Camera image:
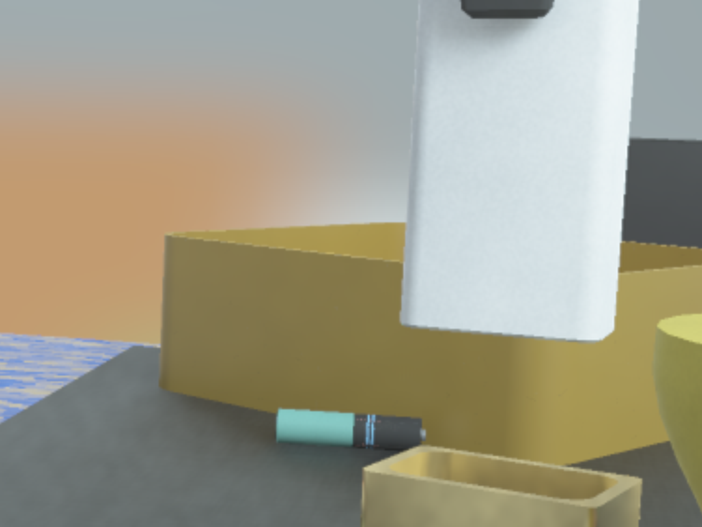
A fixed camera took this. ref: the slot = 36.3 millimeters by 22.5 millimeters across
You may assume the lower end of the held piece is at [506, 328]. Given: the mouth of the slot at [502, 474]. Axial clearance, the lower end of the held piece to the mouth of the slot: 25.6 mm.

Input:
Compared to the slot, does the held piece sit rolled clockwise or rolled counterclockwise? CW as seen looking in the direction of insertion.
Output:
counterclockwise
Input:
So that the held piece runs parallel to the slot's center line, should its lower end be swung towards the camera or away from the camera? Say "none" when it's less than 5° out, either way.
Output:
none
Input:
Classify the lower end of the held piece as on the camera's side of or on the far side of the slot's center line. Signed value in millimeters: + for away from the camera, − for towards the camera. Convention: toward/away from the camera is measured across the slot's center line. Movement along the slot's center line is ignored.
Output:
0.3
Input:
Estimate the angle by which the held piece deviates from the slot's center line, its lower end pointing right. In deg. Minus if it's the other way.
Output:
0
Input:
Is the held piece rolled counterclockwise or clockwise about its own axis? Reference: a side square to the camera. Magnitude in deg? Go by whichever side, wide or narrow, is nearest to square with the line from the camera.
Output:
11° clockwise
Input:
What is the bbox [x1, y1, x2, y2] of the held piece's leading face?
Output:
[398, 315, 613, 344]
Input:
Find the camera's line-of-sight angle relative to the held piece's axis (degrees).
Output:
83
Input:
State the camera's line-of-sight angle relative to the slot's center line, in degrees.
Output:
78
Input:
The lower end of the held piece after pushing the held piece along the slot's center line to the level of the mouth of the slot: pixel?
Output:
[496, 473]
